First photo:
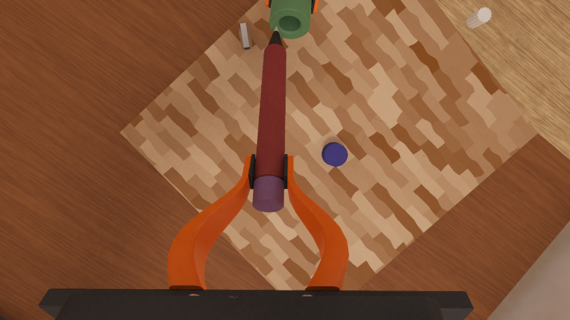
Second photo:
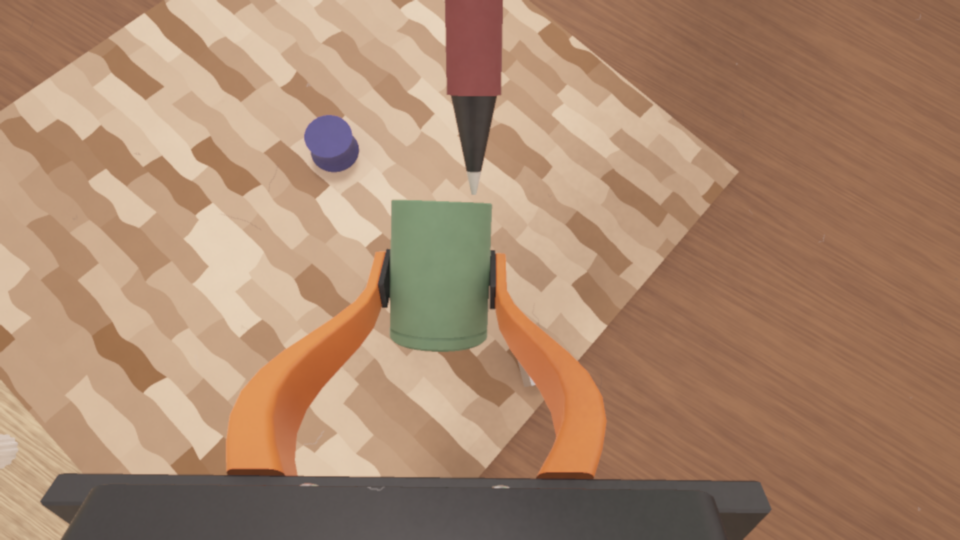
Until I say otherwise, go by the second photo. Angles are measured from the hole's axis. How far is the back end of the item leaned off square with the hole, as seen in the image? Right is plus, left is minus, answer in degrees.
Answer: -2°
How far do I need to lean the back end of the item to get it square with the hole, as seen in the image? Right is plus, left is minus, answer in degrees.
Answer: 2°
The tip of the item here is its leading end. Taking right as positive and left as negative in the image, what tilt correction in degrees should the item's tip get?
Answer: -2°
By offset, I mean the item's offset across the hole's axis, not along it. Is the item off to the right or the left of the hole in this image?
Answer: The right
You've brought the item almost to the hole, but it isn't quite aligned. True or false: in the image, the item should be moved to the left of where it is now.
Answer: True
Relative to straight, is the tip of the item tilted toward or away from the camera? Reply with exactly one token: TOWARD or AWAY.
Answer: AWAY
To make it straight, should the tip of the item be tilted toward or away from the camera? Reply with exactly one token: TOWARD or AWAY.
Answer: TOWARD
